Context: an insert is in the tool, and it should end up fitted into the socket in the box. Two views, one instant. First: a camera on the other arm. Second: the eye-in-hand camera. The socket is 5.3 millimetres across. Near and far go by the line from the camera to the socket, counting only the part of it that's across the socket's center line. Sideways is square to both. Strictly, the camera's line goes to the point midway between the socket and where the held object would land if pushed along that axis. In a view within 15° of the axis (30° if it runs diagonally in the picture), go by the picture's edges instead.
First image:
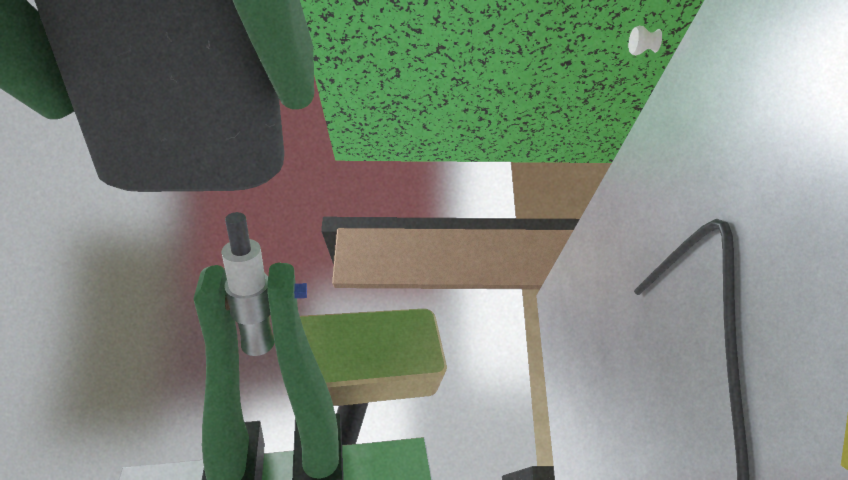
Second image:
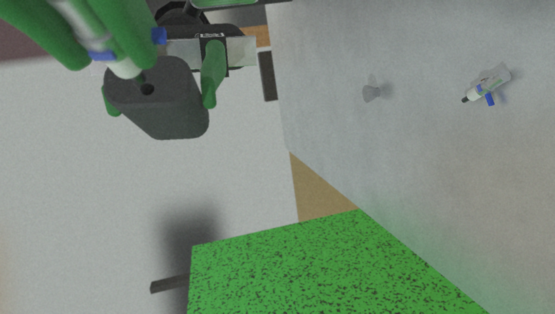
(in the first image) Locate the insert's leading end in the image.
x=235, y=217
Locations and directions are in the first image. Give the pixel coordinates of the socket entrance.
x=201, y=157
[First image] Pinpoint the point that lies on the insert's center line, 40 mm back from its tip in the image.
x=256, y=333
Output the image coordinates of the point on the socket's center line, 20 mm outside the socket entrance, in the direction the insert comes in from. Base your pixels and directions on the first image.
x=218, y=235
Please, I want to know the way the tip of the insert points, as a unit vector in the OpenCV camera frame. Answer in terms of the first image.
[0.08, -0.78, -0.61]
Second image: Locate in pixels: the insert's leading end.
x=139, y=78
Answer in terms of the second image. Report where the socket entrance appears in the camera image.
x=147, y=88
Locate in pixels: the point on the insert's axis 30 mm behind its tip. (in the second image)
x=94, y=23
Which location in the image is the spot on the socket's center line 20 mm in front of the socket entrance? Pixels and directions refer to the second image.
x=127, y=63
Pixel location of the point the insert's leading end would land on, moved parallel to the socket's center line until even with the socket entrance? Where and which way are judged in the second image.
x=156, y=99
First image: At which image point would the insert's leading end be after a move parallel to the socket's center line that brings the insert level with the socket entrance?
x=222, y=146
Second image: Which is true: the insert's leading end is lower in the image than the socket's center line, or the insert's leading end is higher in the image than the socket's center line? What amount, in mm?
lower, 4.3 mm
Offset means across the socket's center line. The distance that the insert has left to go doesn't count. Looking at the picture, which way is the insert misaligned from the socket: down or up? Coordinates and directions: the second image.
Down
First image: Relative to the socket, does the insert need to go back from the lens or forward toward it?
Forward toward the lens, 3.6 mm.
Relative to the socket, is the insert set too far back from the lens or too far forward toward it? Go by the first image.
Too far back from the lens, 3.6 mm.
